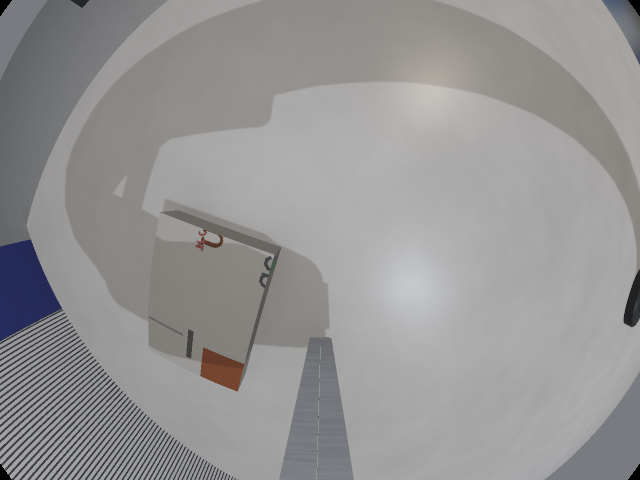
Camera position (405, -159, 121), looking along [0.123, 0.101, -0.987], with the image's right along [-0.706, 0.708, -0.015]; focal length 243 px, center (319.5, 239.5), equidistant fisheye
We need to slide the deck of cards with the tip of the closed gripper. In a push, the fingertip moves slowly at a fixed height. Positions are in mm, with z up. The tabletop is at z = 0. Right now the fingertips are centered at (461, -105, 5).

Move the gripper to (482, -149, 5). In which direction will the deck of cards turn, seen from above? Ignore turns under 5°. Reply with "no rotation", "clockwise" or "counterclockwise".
no rotation

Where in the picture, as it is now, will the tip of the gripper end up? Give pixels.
(238, 315)
